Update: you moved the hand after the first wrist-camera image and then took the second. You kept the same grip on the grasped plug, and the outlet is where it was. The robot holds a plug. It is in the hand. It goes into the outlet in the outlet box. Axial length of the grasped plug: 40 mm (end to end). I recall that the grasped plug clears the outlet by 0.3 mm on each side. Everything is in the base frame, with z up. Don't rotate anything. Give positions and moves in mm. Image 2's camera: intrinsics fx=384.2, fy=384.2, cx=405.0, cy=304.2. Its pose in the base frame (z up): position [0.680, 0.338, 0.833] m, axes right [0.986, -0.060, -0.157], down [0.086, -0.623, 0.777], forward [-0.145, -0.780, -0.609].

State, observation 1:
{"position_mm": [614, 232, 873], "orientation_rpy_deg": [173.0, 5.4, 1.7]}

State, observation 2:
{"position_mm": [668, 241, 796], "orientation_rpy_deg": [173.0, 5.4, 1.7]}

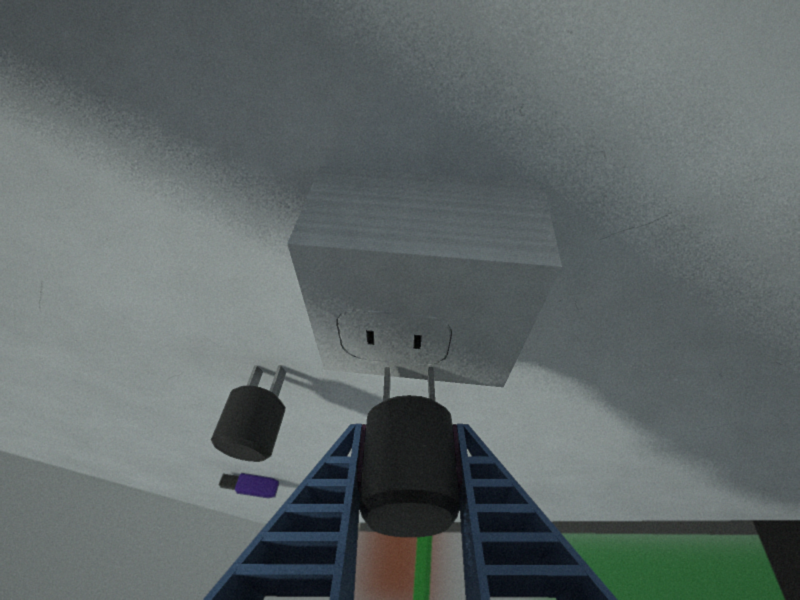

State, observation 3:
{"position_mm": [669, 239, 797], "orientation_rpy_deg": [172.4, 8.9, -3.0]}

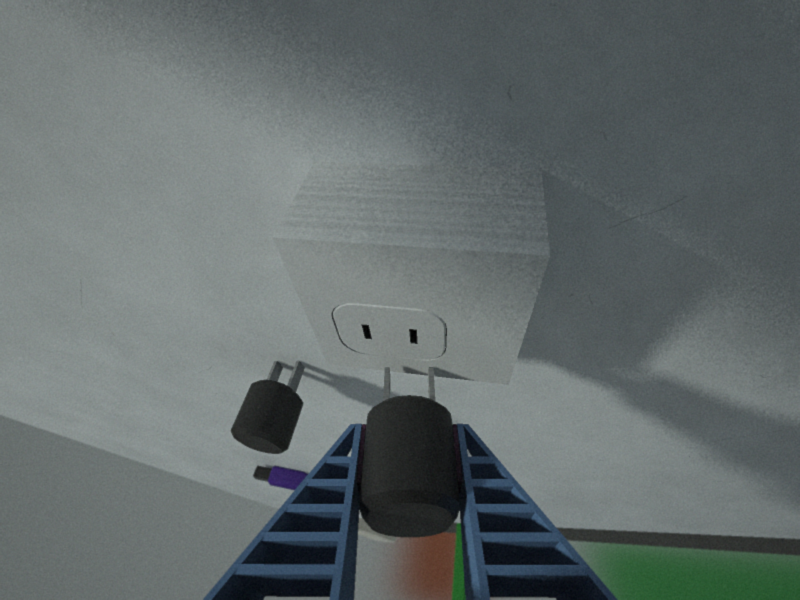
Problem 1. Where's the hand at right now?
[669, 239, 797]
